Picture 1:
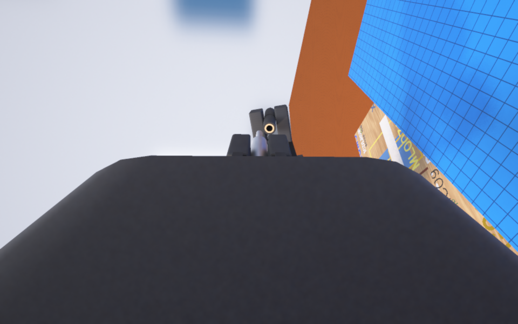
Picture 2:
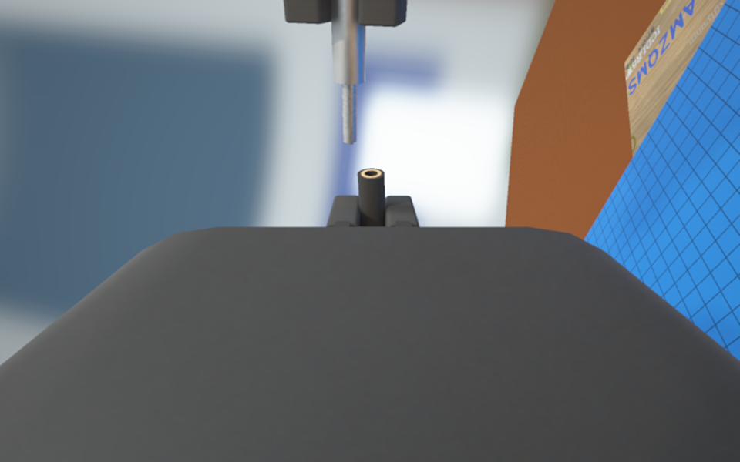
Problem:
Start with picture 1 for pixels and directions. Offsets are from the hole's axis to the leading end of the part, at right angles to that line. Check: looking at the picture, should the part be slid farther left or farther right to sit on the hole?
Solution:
Farther right
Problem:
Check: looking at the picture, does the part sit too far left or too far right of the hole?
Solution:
Too far left
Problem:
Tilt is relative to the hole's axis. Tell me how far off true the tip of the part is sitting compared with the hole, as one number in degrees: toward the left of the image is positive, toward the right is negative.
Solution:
3°
